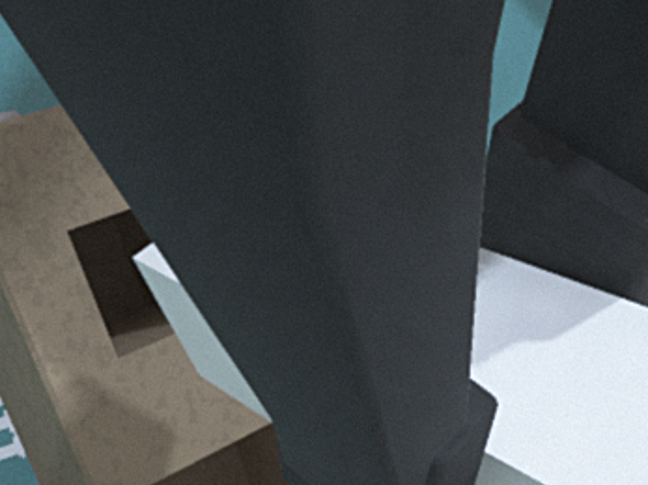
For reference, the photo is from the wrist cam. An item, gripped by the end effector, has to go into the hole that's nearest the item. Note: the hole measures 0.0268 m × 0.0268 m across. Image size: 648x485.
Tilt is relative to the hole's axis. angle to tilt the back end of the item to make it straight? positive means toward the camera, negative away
+8.2°
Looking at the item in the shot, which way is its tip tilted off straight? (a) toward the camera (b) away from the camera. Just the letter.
a
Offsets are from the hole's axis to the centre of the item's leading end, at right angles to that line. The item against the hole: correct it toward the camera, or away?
away
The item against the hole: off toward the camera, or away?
toward the camera
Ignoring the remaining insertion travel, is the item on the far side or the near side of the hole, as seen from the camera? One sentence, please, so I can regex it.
It is on the near side.
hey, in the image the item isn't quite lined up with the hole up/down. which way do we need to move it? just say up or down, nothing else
up
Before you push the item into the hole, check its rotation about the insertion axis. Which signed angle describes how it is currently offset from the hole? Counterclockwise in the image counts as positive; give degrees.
+15.4°
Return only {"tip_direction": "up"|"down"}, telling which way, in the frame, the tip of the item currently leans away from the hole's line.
{"tip_direction": "up"}
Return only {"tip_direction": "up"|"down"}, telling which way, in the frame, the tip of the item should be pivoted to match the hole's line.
{"tip_direction": "down"}
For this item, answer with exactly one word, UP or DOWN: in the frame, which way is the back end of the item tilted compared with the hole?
DOWN
